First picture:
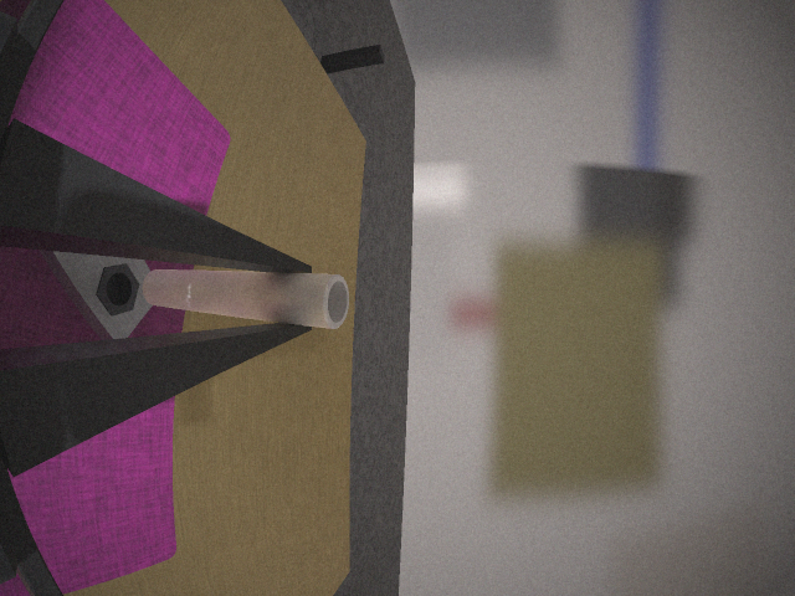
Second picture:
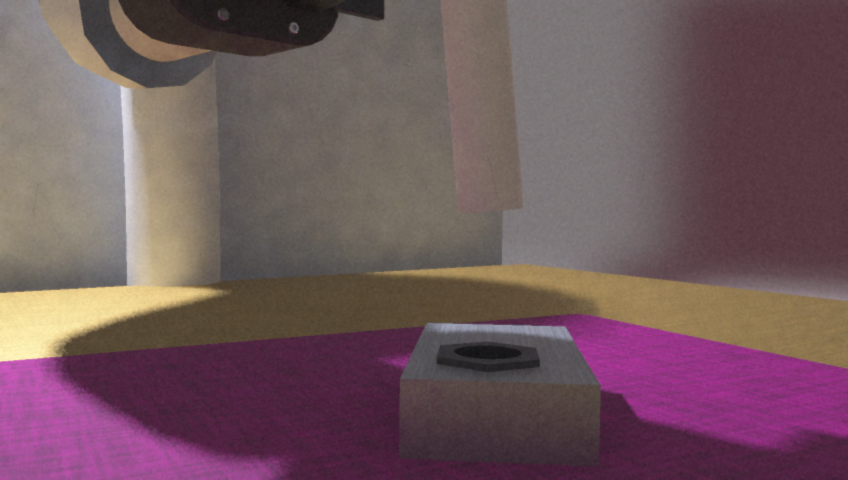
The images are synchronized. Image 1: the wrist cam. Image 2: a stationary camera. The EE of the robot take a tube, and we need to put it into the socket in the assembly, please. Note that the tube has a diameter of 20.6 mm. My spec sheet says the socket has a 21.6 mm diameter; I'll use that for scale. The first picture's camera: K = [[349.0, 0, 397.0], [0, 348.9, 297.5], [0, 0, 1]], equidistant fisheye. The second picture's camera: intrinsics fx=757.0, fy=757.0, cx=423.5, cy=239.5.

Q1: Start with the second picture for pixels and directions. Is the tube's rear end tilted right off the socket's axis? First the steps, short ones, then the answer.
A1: Leading end at (490, 210)
50 mm back along its center line: (477, 51)
If it were straight, that would be at (493, 50)
The difference has a component of 15.7 px left
At about 3.22 px/mm, that's 15.7 / 3.22 = 4.9 mm
Its rear end leans asin(4.9 / 50) = 6° that way, so its leading end points right
Answer: No
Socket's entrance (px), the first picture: (119, 289)
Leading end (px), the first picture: (156, 287)
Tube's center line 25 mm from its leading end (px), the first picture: (181, 289)
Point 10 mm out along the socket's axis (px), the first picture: (126, 289)
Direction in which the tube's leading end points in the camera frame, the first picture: [-0.95, -0.06, 0.30]
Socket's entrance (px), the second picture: (487, 352)
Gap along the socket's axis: 44.8 mm
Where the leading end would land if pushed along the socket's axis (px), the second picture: (488, 351)
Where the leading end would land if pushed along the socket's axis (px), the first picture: (119, 288)
